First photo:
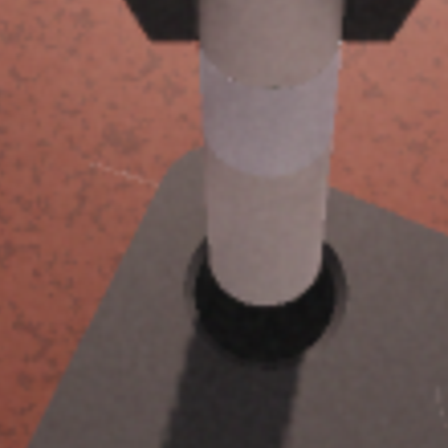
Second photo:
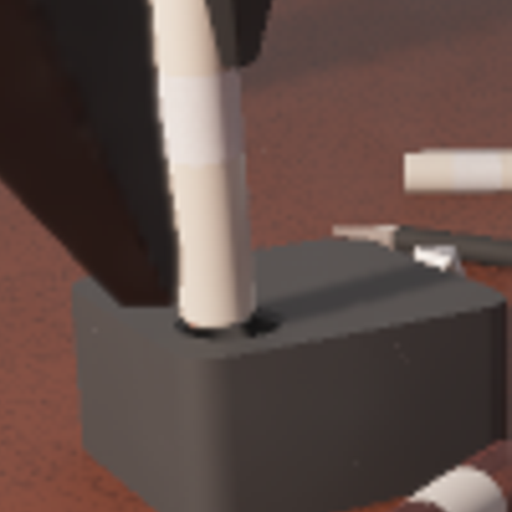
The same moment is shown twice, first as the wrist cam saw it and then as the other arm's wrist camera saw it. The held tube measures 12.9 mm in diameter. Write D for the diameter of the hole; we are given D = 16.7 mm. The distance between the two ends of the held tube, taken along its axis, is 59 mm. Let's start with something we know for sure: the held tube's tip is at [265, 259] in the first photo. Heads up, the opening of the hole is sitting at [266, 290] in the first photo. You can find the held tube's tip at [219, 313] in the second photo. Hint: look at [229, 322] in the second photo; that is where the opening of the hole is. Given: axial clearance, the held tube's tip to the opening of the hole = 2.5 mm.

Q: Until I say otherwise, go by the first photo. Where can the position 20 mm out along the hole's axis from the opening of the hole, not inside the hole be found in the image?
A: [282, 231]
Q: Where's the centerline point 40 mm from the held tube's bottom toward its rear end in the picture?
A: [269, 56]
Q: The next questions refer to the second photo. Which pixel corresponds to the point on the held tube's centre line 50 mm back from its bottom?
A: [195, 29]
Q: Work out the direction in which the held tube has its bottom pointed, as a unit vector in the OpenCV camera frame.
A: [0.01, 0.91, 0.41]
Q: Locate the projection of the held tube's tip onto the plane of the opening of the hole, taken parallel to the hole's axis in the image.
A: [219, 327]
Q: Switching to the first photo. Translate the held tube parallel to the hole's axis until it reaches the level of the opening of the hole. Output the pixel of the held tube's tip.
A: [263, 266]
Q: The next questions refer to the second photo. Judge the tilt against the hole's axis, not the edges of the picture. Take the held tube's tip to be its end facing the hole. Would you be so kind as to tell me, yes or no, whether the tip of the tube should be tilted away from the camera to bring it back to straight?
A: No
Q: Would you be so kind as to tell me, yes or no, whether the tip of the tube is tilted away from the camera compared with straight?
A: Yes
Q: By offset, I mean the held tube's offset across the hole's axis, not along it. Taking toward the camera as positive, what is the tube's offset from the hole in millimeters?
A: 2.4 mm
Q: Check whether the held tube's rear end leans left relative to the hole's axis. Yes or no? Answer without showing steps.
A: yes
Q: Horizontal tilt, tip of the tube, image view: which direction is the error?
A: Right
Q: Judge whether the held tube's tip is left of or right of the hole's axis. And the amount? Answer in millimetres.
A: left, 1.8 mm
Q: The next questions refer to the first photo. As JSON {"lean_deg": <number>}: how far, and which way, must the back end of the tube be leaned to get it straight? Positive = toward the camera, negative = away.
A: {"lean_deg": 7}
